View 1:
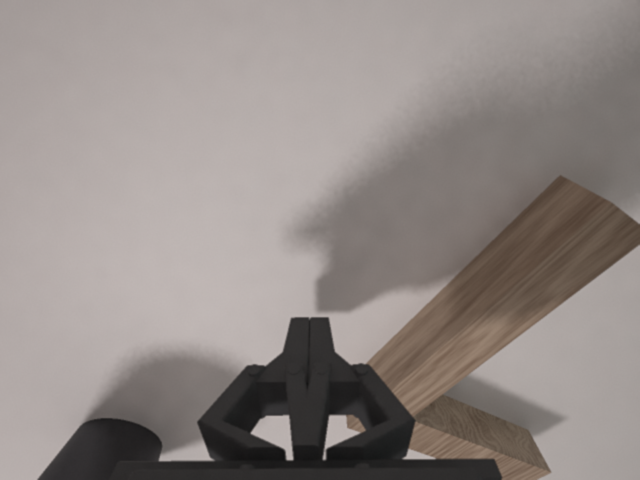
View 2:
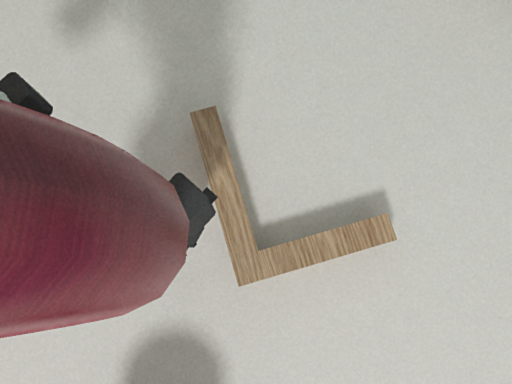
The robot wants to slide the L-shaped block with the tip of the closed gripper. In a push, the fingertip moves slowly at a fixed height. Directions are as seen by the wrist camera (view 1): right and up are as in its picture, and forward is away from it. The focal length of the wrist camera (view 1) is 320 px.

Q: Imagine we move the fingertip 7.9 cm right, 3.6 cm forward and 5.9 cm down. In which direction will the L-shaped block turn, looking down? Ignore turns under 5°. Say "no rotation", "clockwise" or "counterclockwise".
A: counterclockwise
